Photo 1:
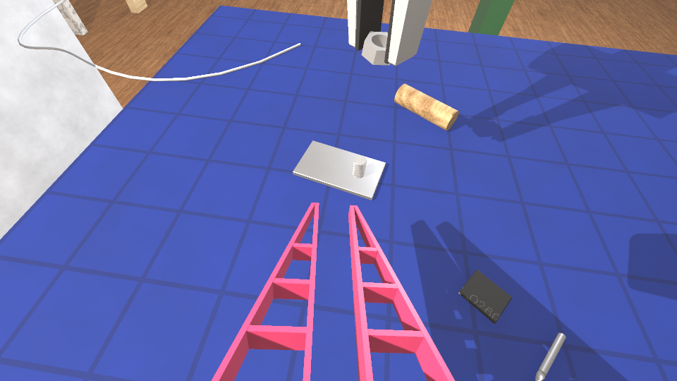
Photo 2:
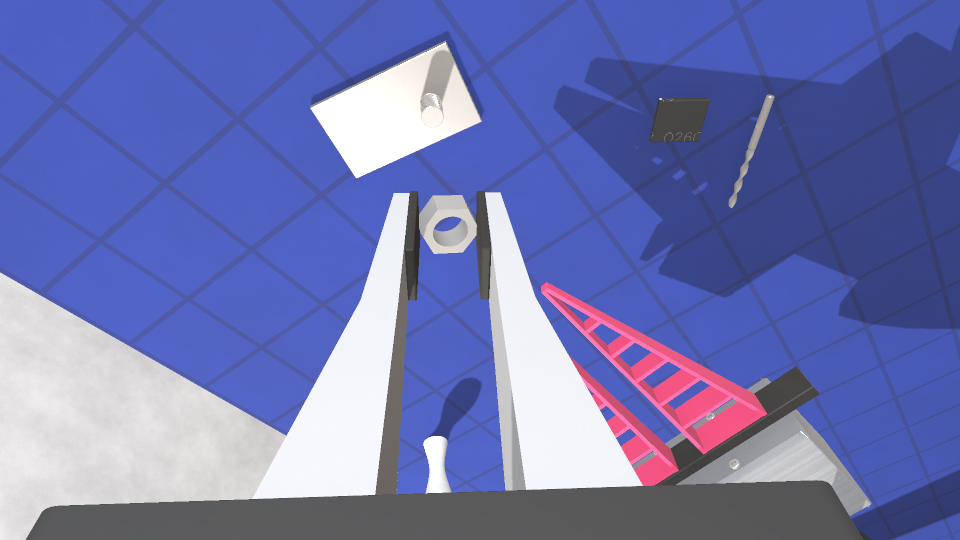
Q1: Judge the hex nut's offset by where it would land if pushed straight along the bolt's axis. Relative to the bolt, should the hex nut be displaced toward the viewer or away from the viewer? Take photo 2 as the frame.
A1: Away from the viewer
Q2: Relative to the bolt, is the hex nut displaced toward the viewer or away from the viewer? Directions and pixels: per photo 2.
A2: Toward the viewer
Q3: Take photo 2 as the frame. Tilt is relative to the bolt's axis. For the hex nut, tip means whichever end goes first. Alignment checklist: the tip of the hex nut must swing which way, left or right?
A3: right
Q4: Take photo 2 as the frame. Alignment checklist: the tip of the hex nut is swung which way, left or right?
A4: left
